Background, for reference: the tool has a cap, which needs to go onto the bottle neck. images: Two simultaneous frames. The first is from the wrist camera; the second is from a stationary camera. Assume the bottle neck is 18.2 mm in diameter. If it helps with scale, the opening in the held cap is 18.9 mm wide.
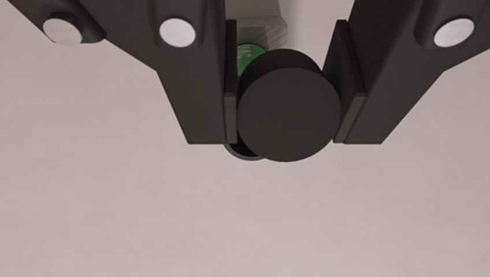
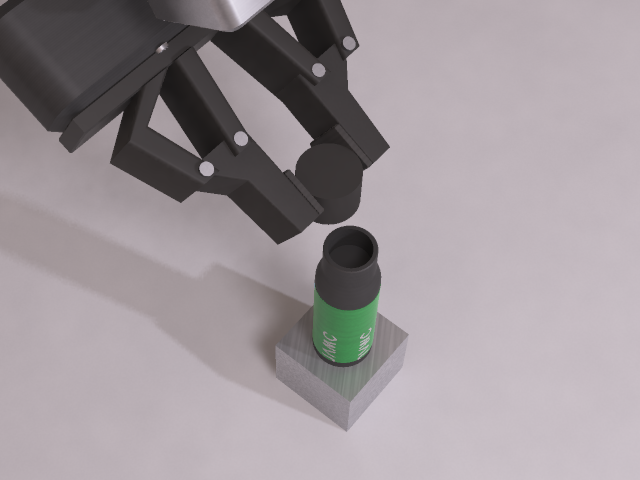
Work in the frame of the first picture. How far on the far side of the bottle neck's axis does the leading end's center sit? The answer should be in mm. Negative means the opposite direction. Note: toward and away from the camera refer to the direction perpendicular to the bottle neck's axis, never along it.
-15
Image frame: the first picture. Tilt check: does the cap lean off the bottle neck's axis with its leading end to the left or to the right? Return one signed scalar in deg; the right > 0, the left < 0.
0
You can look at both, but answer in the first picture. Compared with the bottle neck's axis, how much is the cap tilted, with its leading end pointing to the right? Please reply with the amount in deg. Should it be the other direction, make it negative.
0
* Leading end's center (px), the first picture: [280, 91]
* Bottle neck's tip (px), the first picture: [252, 135]
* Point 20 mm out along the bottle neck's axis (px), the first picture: [254, 176]
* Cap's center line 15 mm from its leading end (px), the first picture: [288, 118]
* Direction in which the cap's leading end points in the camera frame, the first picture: [0.00, -0.49, 0.87]
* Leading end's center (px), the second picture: [327, 197]
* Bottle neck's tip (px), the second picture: [350, 248]
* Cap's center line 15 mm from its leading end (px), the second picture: [329, 171]
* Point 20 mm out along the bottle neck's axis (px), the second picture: [353, 215]
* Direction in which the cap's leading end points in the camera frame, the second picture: [-0.02, 0.52, 0.85]
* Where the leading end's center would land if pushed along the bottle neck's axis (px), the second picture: [327, 208]
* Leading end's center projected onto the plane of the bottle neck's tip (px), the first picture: [278, 82]
